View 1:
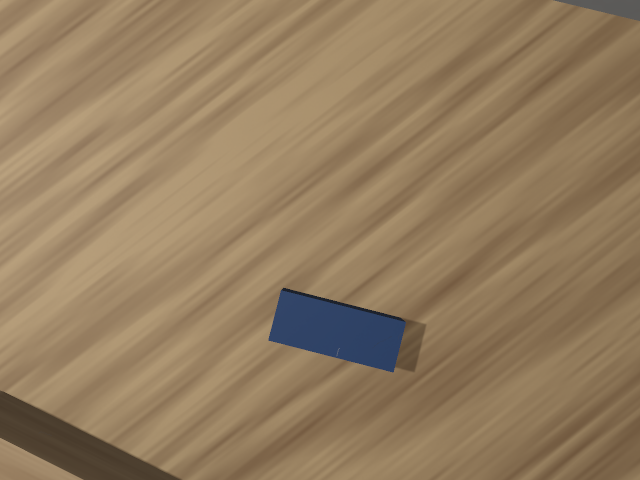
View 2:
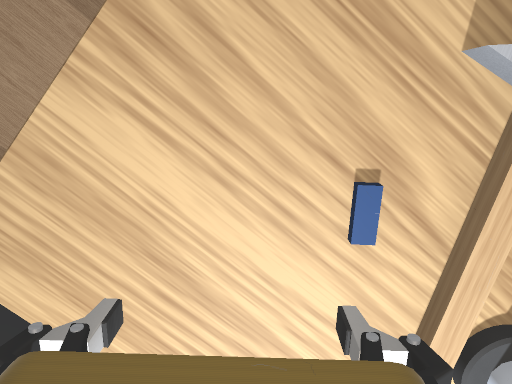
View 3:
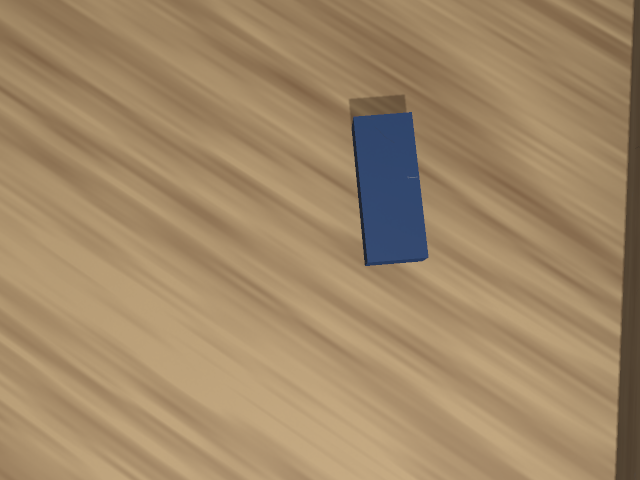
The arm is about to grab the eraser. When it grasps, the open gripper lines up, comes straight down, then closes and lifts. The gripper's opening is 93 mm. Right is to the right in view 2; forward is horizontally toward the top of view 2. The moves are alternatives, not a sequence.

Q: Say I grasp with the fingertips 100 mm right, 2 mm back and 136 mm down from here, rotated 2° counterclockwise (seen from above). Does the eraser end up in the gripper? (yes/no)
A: no

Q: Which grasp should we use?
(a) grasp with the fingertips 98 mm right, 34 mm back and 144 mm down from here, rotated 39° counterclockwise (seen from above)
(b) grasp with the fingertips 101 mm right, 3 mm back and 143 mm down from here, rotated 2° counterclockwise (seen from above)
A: (b)

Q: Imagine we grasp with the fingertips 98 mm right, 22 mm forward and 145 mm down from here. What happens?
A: It's held firmly, and lifts cleanly.

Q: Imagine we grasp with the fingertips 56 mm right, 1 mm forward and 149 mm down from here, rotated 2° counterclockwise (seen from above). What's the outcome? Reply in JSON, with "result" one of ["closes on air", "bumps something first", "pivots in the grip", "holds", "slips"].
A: {"result": "bumps something first"}

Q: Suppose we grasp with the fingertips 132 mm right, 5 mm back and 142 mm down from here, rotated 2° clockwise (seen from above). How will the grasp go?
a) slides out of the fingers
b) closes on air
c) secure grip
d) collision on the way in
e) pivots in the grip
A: d
